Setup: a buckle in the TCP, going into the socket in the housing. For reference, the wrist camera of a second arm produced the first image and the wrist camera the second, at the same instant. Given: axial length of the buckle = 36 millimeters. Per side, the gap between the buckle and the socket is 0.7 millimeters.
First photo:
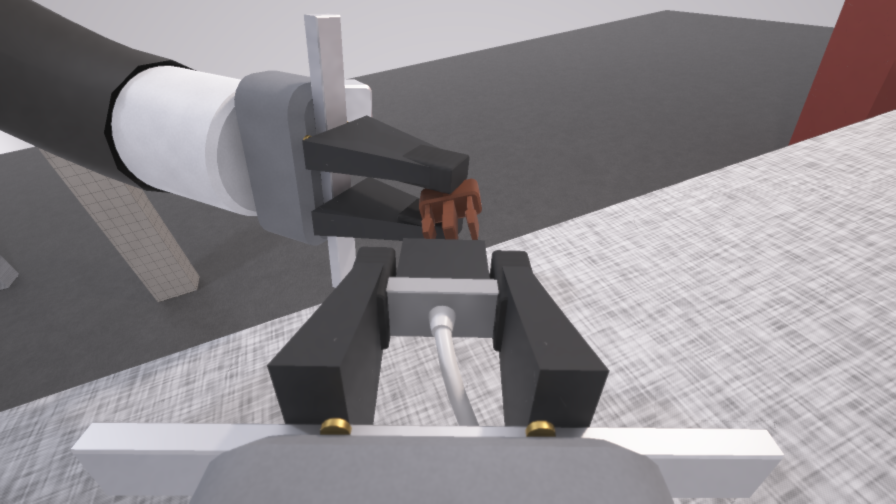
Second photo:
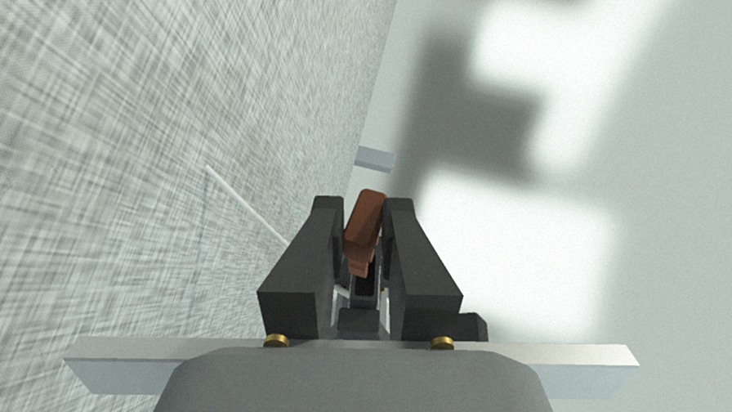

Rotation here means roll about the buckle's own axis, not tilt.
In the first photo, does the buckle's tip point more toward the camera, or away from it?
Toward
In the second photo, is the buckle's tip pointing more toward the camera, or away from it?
Away
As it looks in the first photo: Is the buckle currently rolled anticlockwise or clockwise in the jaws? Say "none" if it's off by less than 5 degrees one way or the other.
Anticlockwise
